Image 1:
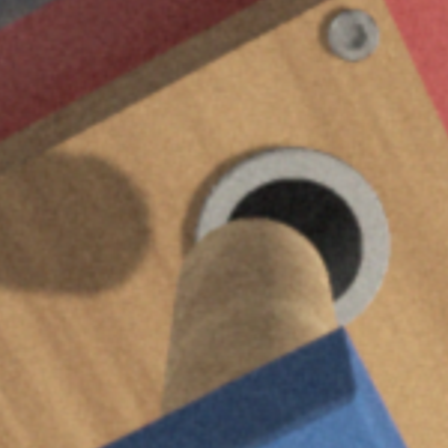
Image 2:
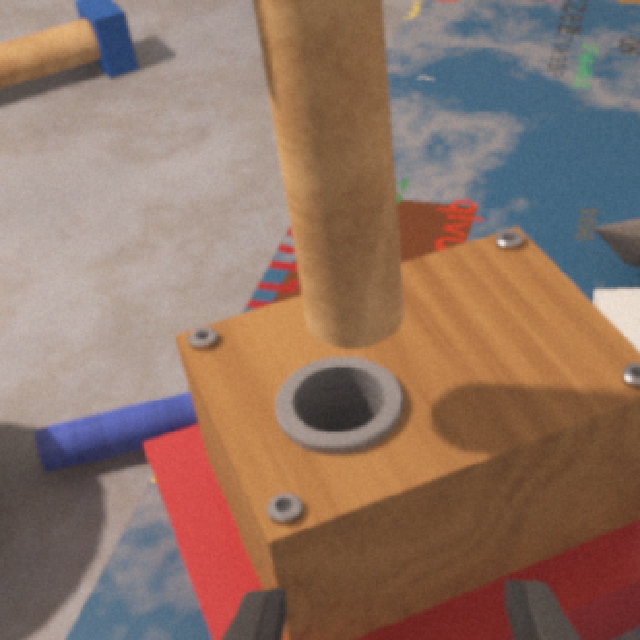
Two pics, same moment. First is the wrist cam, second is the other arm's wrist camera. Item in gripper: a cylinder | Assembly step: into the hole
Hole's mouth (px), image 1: (292, 248)
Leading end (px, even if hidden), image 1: (252, 290)
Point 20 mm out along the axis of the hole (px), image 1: (294, 288)
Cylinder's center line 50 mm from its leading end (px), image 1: (257, 430)
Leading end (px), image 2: (356, 322)
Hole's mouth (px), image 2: (338, 398)
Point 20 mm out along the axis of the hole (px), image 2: (330, 327)
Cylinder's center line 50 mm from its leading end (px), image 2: (328, 86)
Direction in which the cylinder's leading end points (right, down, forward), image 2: [0.08, 0.71, 0.70]
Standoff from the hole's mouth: 21.2 mm
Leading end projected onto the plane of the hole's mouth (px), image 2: (363, 398)
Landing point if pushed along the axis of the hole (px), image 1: (254, 248)

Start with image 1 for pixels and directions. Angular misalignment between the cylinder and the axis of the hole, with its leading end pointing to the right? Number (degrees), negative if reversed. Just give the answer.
-1
